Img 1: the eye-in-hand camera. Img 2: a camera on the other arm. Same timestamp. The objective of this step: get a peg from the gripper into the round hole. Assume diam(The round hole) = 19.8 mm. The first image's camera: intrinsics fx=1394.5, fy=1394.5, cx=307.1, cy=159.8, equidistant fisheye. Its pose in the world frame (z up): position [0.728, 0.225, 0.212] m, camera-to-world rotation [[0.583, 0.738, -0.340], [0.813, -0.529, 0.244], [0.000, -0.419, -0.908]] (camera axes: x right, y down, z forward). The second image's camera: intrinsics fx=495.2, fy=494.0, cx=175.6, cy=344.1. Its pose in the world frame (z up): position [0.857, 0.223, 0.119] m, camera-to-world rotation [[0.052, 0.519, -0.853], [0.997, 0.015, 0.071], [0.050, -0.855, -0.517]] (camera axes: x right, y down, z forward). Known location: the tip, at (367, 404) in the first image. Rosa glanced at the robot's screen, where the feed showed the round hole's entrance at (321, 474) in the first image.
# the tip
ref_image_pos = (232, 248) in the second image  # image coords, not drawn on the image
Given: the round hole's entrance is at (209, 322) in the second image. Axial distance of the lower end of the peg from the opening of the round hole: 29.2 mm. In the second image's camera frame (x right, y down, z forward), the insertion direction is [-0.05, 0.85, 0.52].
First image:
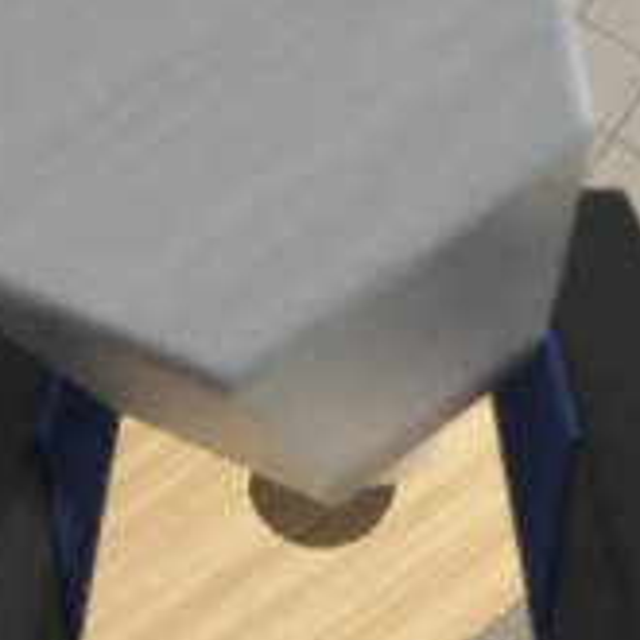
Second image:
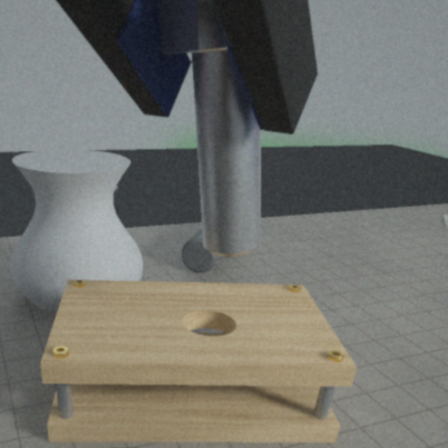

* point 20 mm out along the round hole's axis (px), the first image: (323, 439)
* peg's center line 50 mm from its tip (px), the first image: (322, 293)
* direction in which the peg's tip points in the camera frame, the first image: [0.11, 0.34, 0.94]
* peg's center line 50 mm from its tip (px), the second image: (226, 80)
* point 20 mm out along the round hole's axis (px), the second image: (214, 272)
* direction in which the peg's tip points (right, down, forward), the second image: [0.09, 0.85, 0.53]
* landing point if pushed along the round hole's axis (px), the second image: (223, 324)
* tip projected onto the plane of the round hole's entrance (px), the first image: (358, 461)
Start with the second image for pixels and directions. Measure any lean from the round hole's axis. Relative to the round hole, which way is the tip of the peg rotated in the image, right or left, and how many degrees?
Right, 8 degrees
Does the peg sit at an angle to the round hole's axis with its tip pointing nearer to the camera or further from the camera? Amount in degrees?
further, 2°
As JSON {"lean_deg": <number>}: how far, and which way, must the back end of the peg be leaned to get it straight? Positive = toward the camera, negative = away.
{"lean_deg": -2}
